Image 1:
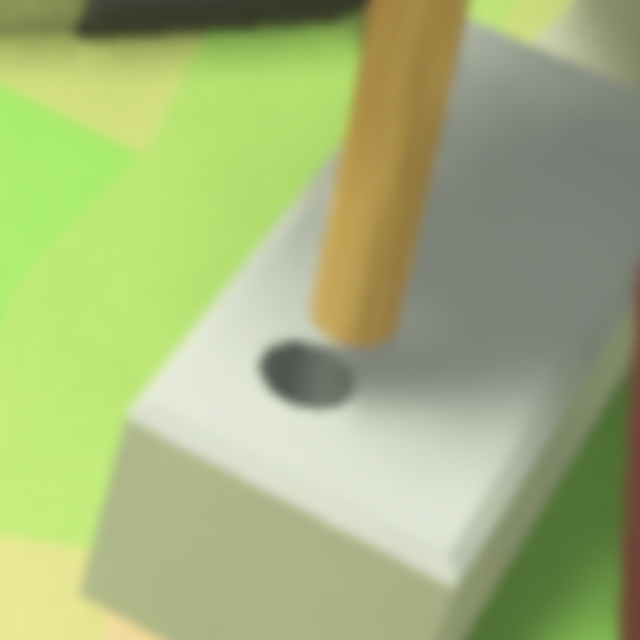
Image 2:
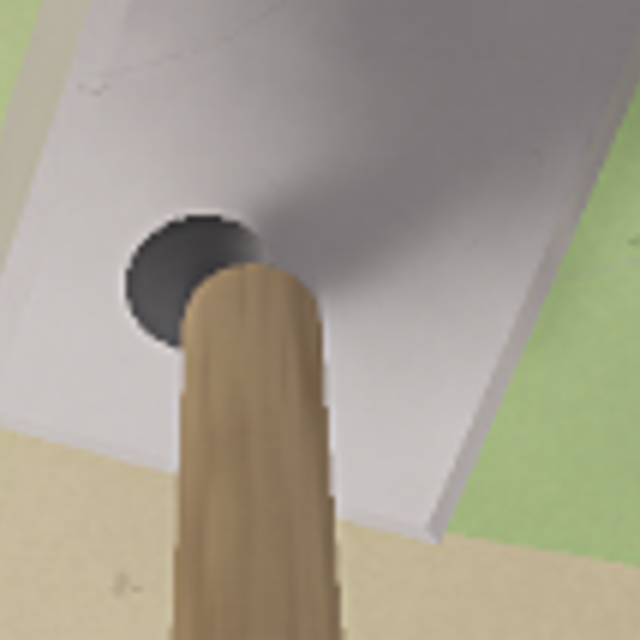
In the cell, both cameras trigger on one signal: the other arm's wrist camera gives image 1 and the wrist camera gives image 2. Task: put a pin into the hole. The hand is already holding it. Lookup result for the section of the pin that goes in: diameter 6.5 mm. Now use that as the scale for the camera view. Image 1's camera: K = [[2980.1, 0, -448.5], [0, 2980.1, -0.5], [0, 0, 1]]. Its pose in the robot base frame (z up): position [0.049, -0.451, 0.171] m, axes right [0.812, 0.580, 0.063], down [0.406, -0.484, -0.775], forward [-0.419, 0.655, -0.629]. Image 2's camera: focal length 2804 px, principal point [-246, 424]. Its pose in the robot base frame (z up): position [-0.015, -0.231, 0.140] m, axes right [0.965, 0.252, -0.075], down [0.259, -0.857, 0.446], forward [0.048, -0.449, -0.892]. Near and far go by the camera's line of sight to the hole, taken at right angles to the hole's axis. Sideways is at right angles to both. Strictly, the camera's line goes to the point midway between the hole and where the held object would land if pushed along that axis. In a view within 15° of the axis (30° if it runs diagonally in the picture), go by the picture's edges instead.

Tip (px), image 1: [353, 316]
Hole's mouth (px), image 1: [306, 375]
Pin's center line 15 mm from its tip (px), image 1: [385, 164]
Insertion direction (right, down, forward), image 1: [-0.06, 0.78, 0.63]
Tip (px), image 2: [252, 326]
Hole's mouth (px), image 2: [200, 284]
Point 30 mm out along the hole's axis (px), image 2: [249, 580]
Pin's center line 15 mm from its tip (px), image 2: [254, 469]
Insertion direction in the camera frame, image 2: [0.07, -0.45, 0.89]
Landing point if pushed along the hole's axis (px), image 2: [241, 272]
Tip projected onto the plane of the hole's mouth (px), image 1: [333, 377]
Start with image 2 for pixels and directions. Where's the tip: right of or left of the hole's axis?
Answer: Right
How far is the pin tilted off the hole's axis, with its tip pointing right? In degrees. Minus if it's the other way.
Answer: 4
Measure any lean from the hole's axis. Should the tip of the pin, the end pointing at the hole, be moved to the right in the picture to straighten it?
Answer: No
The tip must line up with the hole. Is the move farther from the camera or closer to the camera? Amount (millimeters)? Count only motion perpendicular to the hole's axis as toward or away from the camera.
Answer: 0 mm
